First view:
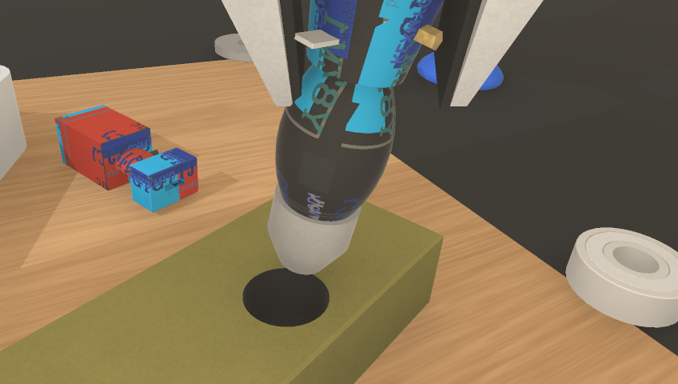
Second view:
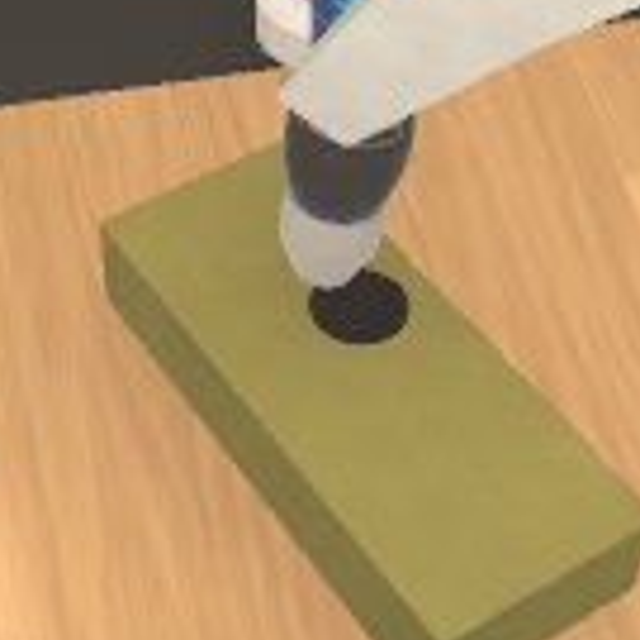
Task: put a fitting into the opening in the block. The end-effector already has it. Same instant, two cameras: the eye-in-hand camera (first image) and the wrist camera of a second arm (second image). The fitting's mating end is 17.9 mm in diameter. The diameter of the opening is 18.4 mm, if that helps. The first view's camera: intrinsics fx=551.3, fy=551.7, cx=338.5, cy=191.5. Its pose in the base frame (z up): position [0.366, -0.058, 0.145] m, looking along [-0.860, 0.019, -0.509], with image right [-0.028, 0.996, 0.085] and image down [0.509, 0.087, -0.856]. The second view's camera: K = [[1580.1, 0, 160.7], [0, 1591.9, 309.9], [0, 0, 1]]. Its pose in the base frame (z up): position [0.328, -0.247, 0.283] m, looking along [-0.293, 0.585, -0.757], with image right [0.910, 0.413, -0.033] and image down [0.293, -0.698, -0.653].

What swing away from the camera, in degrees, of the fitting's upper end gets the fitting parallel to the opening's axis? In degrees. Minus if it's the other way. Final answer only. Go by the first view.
4

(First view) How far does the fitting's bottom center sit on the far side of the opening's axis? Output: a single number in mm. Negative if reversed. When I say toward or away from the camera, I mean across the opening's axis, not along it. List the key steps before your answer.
The first view: bottom at (301, 257), opening at (286, 295)
The second view: bottom at (322, 269), opening at (358, 305)
Let g be the gap along the axis, d the offset away from the first view's camera, and s the offset to the right in the first view
s ≈ 2.9 mm
In the first view it looks 8.2 mm out along the axis: 0.75 g + 0.66 d - 0.01 s = 8.2
In the second view it looks -7.2 mm across the axis (right is positive): -0.98 d + 0.21 s = -7.2
Solving: g = 4.0 mm, d = 8.0 mm
Final answer: 8.0

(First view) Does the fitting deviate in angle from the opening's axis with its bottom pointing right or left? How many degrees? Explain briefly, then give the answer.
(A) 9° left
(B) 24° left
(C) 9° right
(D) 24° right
Bottom at (301, 257)
50 mm back along its center line: (362, 42)
If it were straight, that would be at (316, 29)
The difference has a component of 45.5 px right
At about 5.78 px/mm, that's 45.5 / 5.78 = 7.9 mm
Its upper end leans asin(7.9 / 50) = 9° that way, so its bottom points left
Final answer: A
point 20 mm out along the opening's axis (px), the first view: (290, 216)
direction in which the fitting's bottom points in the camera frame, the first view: [-0.24, 0.80, 0.54]
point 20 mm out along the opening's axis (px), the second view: (366, 228)
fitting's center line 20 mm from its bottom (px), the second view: (339, 180)
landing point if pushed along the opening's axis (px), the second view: (321, 283)
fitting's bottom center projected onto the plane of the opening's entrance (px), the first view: (301, 272)

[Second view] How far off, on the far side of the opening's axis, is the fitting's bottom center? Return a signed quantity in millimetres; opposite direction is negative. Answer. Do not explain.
4.6
